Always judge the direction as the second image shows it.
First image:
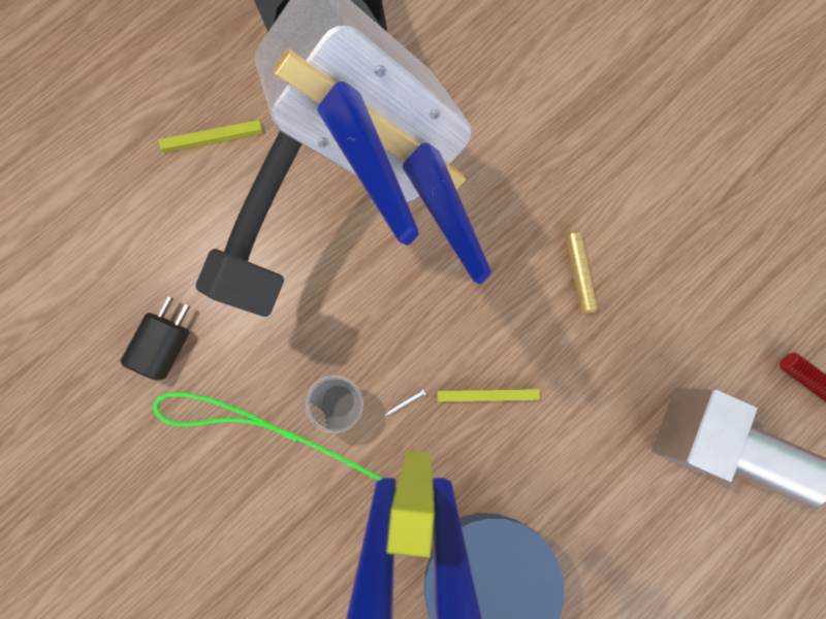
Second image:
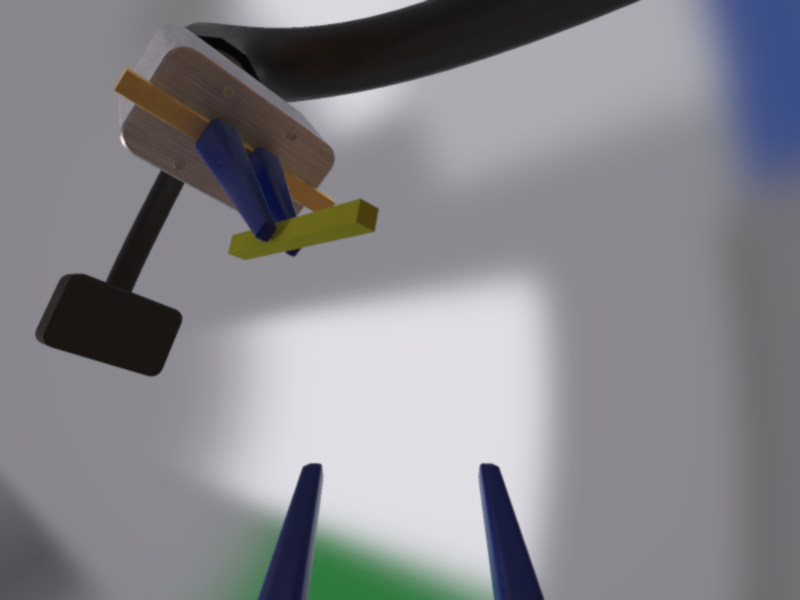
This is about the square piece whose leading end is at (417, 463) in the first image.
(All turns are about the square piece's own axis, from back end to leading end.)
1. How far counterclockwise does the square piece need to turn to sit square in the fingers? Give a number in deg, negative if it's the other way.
-6
